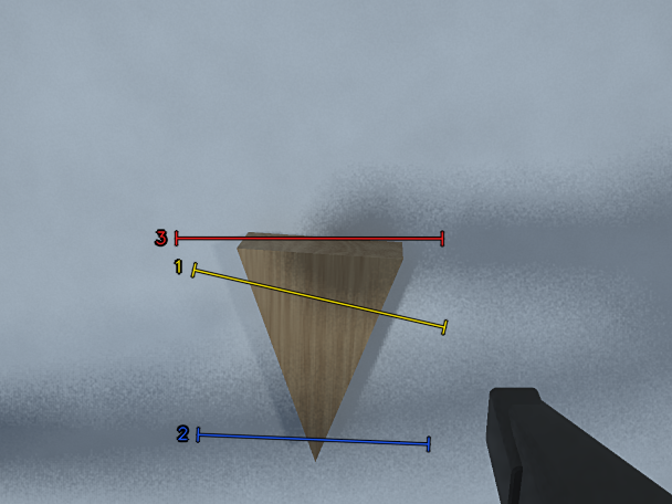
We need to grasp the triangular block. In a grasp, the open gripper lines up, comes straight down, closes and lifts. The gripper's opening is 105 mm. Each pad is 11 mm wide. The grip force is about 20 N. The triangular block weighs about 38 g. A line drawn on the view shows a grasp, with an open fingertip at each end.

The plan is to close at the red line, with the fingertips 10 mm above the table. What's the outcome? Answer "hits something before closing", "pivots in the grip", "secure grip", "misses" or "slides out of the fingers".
secure grip
